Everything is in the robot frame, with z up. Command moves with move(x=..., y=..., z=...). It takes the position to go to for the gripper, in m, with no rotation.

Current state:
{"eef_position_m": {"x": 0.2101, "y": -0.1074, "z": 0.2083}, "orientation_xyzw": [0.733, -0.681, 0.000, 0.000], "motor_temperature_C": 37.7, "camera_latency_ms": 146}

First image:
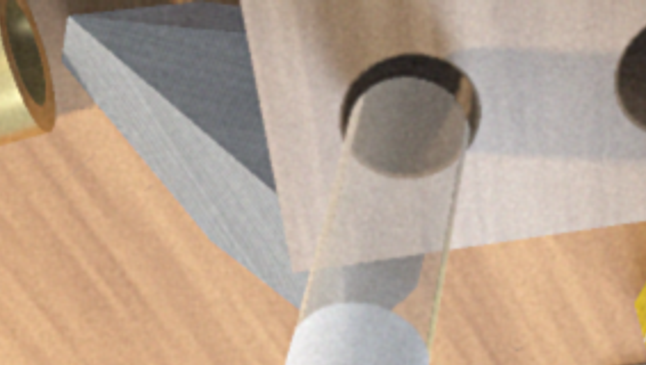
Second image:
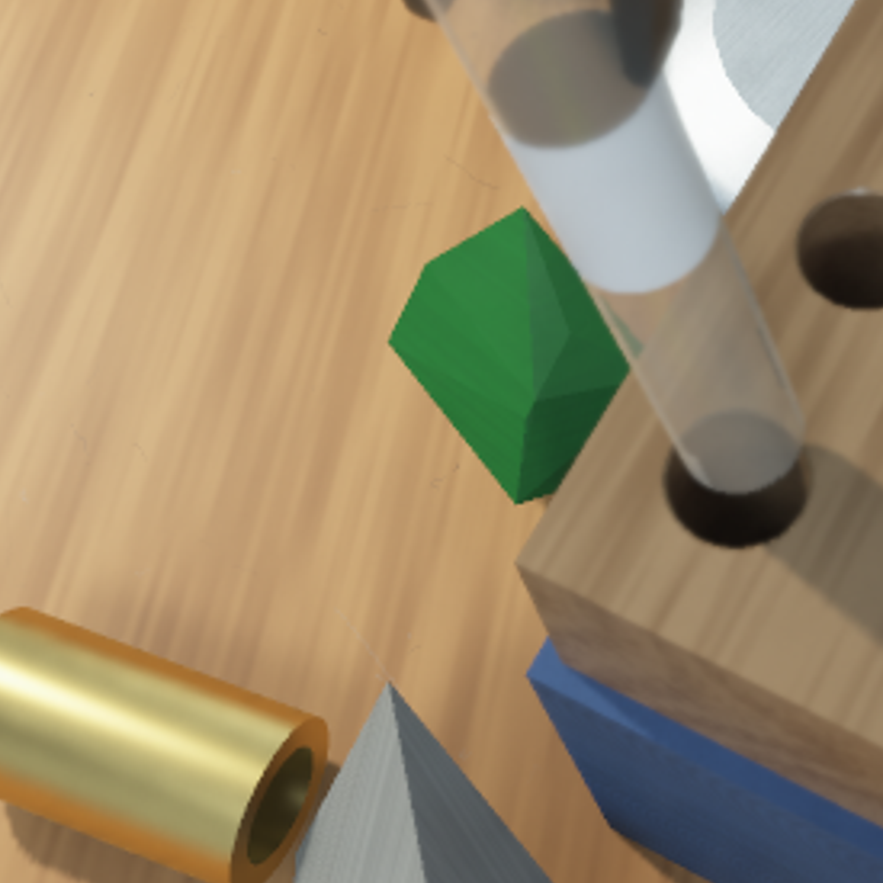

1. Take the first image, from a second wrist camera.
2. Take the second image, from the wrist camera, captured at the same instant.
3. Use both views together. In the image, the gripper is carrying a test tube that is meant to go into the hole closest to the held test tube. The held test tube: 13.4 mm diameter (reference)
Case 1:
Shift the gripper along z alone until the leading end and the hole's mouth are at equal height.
move(x=0.2101, y=-0.1074, z=0.2024)
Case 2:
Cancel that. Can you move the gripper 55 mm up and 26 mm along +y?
move(x=0.2101, y=-0.0814, z=0.2633)
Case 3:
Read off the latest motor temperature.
37.7 C
